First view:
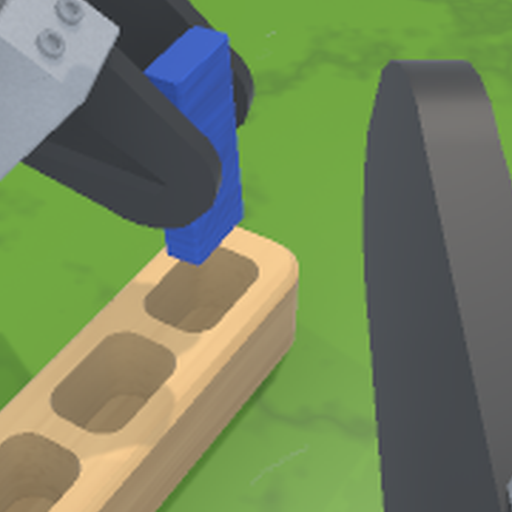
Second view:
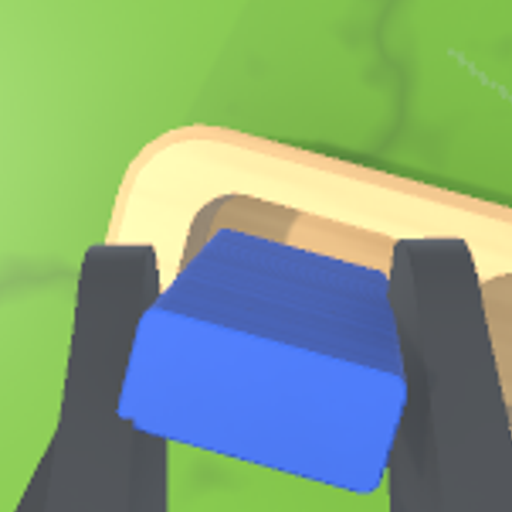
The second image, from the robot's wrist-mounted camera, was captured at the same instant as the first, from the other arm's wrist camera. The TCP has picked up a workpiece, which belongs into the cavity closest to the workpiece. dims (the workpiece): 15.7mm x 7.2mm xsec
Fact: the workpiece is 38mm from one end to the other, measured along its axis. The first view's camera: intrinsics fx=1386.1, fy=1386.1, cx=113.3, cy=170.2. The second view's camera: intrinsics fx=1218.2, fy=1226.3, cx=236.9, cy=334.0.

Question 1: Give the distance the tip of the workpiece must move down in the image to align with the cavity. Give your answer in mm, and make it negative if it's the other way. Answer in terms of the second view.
0.9
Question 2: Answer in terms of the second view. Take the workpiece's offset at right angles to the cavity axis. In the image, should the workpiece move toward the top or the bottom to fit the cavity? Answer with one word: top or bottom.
bottom
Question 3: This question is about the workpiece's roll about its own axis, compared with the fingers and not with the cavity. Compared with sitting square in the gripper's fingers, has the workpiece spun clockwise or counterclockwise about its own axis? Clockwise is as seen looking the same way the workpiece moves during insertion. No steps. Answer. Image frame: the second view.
Clockwise
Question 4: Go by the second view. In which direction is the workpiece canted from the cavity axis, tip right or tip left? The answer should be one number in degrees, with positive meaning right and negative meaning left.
-1
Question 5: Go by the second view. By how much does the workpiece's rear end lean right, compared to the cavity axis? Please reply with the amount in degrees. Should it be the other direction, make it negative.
1
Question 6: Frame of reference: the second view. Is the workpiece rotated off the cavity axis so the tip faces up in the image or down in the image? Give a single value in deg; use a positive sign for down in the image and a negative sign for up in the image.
-5
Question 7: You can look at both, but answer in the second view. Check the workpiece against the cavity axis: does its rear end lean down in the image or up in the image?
Down
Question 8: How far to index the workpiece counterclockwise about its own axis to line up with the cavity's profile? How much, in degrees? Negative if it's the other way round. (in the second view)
0
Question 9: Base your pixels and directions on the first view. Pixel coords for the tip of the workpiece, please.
[205, 234]
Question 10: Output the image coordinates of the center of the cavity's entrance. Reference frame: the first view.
[202, 287]
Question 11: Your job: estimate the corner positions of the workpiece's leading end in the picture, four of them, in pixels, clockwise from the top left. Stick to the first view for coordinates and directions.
[211, 204], [246, 215], [199, 267], [164, 255]
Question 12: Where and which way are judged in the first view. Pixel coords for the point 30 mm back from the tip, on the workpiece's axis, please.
[190, 95]
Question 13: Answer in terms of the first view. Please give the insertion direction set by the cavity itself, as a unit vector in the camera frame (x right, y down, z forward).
[0.03, 0.79, 0.61]
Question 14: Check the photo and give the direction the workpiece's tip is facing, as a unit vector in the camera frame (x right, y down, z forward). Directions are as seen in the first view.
[0.12, 0.79, 0.60]
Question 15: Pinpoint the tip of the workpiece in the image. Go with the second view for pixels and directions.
[293, 289]
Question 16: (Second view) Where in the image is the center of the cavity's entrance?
[294, 287]
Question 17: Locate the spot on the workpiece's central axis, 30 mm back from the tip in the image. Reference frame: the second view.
[270, 368]
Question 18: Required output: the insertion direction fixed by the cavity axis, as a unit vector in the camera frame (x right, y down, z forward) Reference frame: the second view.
[0.12, -0.12, 0.99]
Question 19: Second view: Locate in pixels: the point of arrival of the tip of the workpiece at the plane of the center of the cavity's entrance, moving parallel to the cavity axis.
[302, 278]
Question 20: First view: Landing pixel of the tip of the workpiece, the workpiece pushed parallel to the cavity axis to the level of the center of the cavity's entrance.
[205, 290]
